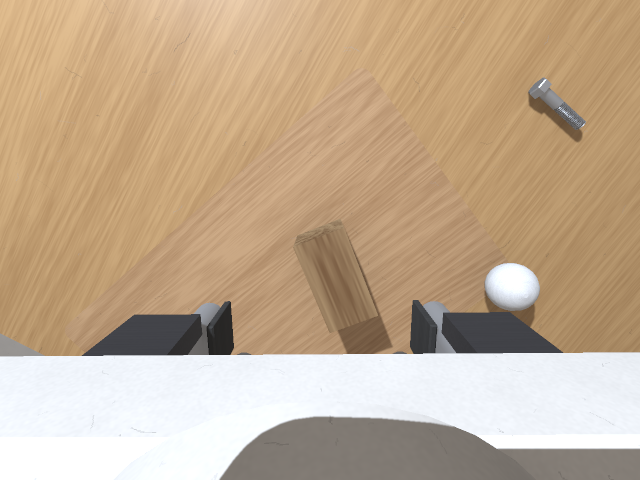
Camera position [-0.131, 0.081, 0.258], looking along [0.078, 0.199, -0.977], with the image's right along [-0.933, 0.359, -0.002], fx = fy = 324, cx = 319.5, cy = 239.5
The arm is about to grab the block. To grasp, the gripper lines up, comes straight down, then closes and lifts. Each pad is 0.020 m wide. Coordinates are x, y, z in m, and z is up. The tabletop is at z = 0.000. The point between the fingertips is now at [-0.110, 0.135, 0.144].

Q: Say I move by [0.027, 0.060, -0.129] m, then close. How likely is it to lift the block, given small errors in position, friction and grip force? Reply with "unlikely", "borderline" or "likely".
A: unlikely
